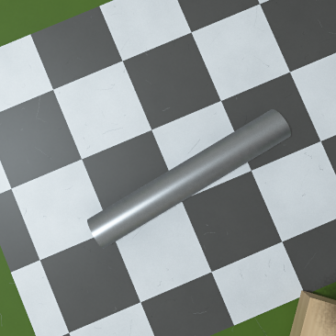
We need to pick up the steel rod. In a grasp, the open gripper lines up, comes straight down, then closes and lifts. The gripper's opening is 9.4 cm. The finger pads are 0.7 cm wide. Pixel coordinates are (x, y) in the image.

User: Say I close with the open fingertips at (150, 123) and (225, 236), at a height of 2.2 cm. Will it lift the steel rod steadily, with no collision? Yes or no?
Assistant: No
